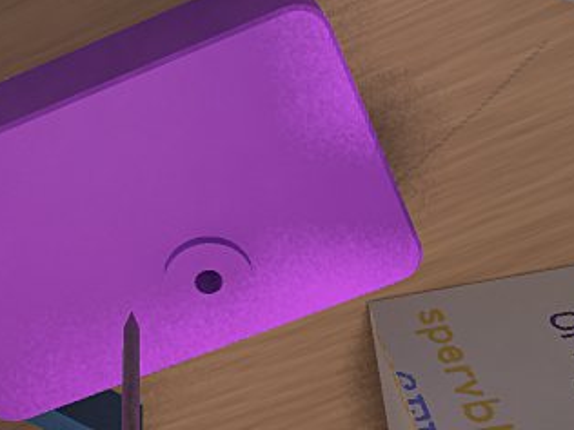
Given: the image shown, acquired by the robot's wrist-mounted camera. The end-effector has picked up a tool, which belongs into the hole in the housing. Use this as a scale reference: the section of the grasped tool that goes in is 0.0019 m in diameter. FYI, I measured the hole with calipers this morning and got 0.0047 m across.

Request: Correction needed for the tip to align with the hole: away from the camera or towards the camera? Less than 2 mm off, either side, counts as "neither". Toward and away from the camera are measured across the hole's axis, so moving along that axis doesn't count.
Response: away
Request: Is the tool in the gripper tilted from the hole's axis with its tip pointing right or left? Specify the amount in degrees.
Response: 0.0°
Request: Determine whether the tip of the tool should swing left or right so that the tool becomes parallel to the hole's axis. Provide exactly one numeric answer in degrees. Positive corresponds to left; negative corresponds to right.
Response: 0.0
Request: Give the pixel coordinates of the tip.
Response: x=131, y=313
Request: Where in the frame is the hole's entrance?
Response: x=208, y=282
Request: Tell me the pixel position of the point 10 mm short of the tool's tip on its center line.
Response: x=131, y=375
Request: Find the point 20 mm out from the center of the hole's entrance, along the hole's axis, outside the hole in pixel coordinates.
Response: x=220, y=370
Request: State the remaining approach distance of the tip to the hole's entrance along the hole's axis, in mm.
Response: 35 mm
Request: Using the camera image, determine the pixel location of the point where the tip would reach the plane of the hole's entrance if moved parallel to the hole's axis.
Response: x=133, y=167
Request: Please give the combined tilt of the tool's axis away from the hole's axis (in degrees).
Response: 0.0
